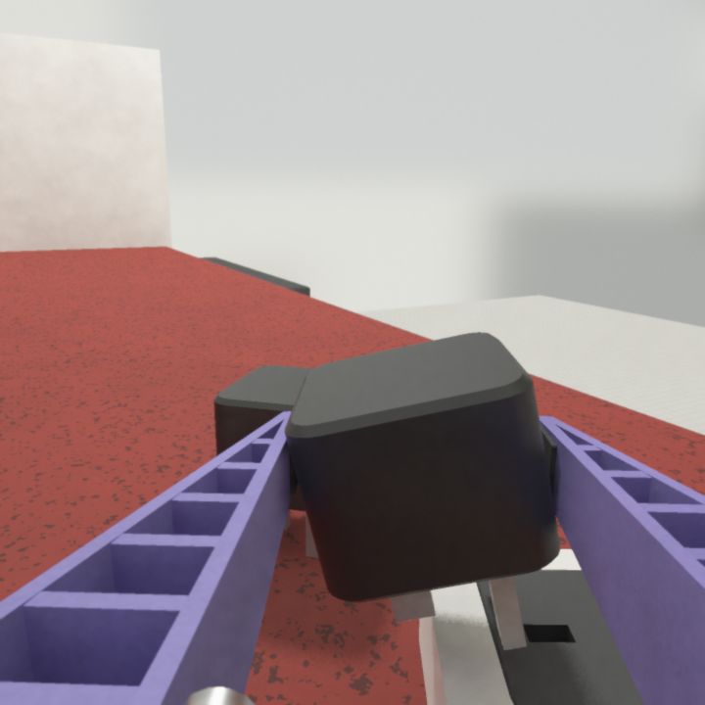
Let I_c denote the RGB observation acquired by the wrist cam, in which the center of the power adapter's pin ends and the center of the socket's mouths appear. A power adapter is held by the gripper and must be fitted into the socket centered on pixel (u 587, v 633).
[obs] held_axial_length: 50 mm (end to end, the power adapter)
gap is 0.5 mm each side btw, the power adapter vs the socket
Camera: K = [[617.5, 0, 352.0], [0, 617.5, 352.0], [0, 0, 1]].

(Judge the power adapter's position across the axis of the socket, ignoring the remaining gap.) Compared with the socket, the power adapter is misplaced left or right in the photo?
Left

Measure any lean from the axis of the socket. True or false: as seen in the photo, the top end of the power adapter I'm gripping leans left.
True
